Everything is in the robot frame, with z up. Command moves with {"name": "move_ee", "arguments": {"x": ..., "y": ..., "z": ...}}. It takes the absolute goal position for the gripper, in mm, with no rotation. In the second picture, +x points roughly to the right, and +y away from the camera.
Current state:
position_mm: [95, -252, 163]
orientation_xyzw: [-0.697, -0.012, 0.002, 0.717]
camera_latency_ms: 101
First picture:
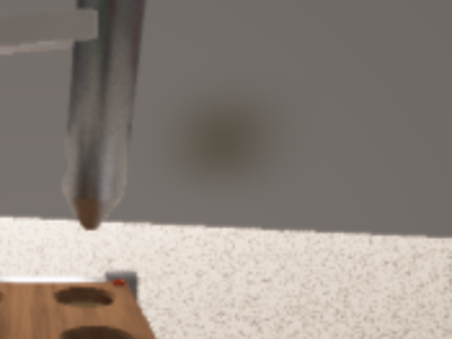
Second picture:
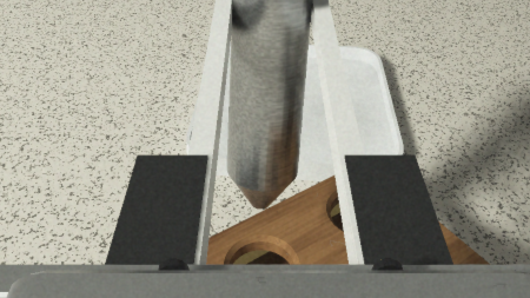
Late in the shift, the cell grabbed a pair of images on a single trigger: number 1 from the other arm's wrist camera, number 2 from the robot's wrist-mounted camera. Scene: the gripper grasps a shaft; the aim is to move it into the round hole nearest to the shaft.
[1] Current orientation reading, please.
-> [-0.697, -0.012, 0.002, 0.717]

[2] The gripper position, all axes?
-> [95, -252, 163]

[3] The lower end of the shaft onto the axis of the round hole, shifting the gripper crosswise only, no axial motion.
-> {"name": "move_ee", "arguments": {"x": 96, "y": -253, "z": 163}}

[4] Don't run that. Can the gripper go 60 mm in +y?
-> {"name": "move_ee", "arguments": {"x": 95, "y": -192, "z": 163}}
